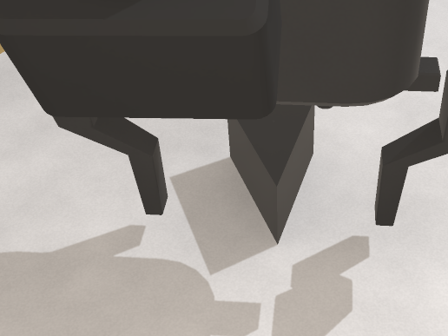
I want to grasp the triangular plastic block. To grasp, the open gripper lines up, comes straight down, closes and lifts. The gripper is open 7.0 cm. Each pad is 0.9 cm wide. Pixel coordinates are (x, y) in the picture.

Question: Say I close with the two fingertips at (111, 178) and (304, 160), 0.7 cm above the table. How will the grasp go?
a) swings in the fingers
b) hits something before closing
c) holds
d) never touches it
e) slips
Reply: b
